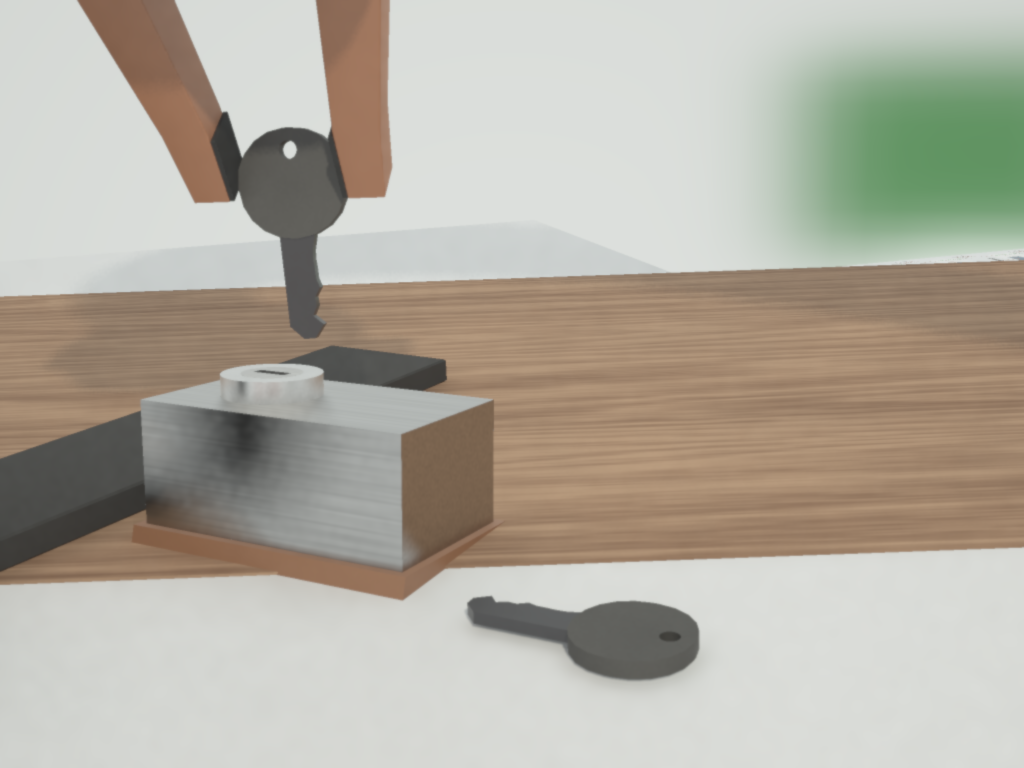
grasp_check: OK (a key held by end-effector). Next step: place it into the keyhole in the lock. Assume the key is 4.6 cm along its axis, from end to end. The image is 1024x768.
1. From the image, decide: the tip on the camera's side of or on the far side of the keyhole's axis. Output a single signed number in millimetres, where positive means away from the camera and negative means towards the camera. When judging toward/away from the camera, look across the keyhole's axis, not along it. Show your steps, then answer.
Tip at (311, 338), keyhole at (272, 372)
Gap along the axis ≈ 9.8 mm
Pushed straight in, it lands at (312, 381)
Its miss has a component of 9.4 px towards the camera
Scale that way ≈ 0.8 px/mm
Offset = 9.4 / 0.8 = 11.8 mm
Final answer: -11.8
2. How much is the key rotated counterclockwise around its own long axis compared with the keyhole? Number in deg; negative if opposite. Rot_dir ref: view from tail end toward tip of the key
20
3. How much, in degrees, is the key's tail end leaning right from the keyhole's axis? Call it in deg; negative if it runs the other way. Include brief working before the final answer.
Tip at (311, 338)
30 mm back along its center line: (296, 203)
If it were straight, that would be at (308, 203)
The difference has a component of 12.3 px left
At about 4.6 px/mm, that's 12.3 / 4.6 = 2.7 mm
Its tail end leans asin(2.7 / 30) = 5° that way, so its tip points right
Final answer: -5
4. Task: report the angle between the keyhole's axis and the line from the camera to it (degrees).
80 deg
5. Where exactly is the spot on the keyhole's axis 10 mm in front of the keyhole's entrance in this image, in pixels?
(270, 330)
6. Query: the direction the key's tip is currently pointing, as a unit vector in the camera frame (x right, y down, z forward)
[0.09, 0.99, 0.14]
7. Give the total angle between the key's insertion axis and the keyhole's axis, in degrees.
6 deg
